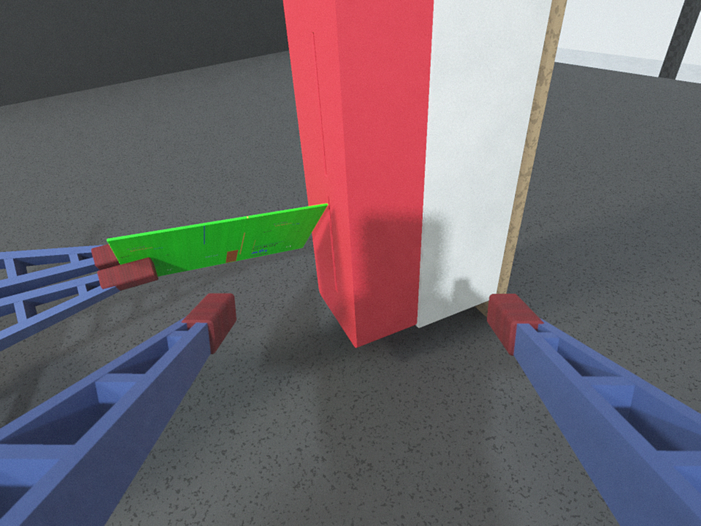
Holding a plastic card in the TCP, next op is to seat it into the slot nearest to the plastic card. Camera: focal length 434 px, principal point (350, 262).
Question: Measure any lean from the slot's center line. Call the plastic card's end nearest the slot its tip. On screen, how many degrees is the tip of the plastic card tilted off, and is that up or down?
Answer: 5°, down
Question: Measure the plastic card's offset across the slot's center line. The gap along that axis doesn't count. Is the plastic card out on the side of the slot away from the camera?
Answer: Yes
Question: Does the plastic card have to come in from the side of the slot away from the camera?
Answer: Yes
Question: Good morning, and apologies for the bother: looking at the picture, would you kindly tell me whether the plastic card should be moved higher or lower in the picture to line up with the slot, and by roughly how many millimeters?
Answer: Lower, by 11.4 mm
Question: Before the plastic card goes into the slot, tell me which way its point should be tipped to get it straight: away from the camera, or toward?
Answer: Toward
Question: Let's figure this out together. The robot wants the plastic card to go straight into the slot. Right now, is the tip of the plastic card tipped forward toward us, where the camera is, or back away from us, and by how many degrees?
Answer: Back away from us, 3 degrees.
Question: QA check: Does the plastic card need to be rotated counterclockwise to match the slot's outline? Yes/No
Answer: Yes
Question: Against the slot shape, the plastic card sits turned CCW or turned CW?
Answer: CW
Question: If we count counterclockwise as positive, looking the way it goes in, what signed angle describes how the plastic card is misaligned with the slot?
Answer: -39°
